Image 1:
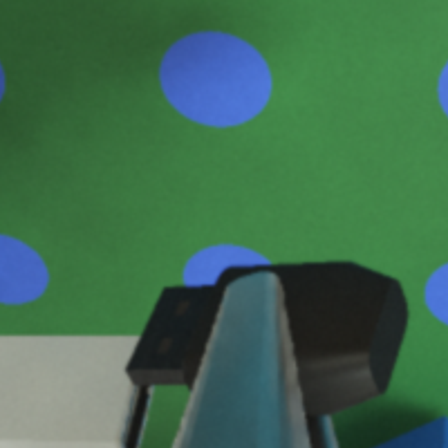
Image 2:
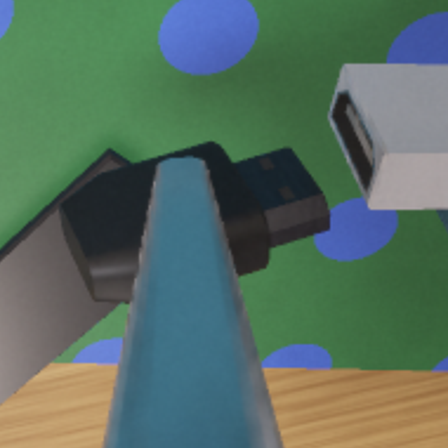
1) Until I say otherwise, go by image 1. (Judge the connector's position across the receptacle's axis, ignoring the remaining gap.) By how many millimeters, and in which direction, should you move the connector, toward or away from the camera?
5.3 mm away from the camera
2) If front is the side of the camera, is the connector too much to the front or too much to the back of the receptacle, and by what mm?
Too much to the front, 5.3 mm.
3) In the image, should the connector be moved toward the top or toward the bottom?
Bottom
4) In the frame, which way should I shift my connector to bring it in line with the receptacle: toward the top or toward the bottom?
bottom
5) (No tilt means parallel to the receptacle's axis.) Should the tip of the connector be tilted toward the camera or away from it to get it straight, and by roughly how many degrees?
Toward the camera, 16°
